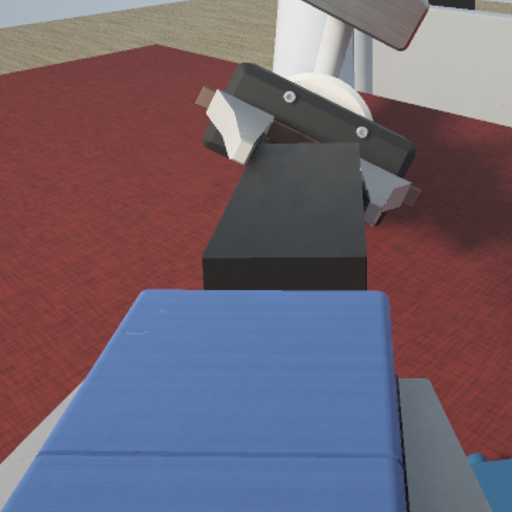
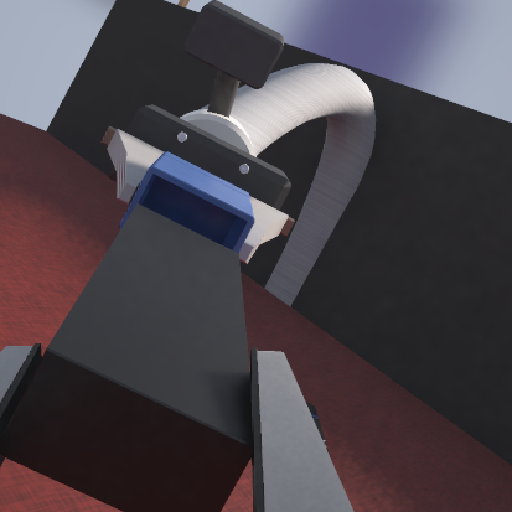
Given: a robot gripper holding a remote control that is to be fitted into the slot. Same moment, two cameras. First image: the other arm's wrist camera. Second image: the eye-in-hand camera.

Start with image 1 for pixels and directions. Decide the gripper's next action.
Move the remote control 0.0010 m to the left and 0.0032 m toward the viewer. Then slide it straight in.
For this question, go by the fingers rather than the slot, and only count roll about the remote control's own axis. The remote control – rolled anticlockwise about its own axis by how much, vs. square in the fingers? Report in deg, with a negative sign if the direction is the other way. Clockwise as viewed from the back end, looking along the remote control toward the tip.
-26
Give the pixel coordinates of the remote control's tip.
(285, 296)
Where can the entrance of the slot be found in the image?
(266, 357)
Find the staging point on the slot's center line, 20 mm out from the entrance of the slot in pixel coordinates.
(280, 294)
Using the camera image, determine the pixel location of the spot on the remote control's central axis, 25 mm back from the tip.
(294, 245)
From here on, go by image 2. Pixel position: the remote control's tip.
(174, 254)
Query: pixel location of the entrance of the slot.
(187, 223)
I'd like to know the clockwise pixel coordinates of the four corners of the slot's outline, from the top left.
(153, 173), (248, 221), (220, 273), (126, 226)
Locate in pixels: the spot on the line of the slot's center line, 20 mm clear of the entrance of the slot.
(182, 239)
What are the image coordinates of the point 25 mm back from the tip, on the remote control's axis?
(166, 287)
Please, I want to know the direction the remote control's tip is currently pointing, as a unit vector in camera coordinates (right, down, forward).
[-0.02, -0.12, 0.99]
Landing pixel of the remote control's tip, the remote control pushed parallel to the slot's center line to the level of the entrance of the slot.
(181, 232)
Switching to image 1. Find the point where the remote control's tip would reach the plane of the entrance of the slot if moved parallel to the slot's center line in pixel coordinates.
(268, 375)
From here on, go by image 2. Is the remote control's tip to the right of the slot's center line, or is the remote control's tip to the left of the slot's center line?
left
